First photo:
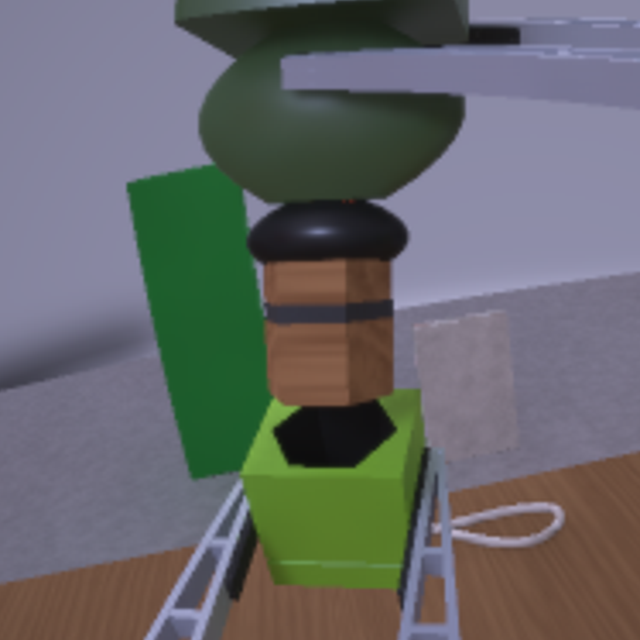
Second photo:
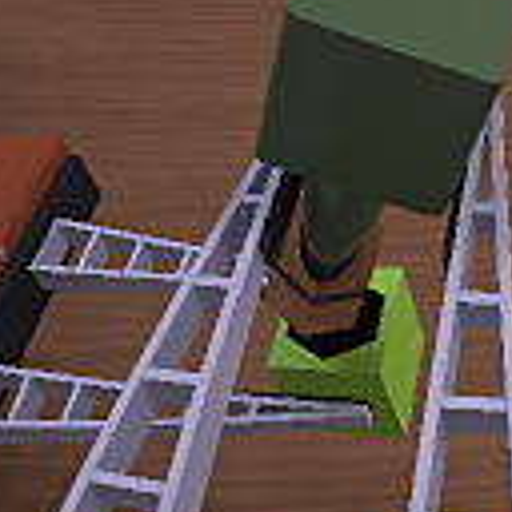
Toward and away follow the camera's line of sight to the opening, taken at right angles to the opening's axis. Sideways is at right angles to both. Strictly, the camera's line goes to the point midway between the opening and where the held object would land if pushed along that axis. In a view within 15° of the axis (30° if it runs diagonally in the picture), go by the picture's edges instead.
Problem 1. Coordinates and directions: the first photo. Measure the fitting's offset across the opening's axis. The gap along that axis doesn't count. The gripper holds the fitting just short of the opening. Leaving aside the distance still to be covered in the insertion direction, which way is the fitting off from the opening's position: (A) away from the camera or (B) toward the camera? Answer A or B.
B

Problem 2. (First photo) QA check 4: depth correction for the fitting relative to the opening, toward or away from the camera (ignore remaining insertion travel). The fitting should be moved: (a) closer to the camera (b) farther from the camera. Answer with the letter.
b

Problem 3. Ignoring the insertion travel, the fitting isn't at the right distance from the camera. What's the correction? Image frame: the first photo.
Move it farther from the camera.

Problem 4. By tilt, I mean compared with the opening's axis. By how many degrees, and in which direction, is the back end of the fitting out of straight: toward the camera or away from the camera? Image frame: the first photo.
24°, away from the camera

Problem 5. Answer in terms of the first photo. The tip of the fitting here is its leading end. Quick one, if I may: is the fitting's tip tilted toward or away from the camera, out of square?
Toward

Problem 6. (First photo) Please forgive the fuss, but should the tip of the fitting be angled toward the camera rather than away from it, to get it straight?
No

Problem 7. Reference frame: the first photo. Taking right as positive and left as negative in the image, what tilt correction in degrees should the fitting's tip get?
8°

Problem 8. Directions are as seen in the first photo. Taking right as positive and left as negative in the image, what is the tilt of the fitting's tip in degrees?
-8°

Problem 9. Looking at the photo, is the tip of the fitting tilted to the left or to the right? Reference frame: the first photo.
To the left.
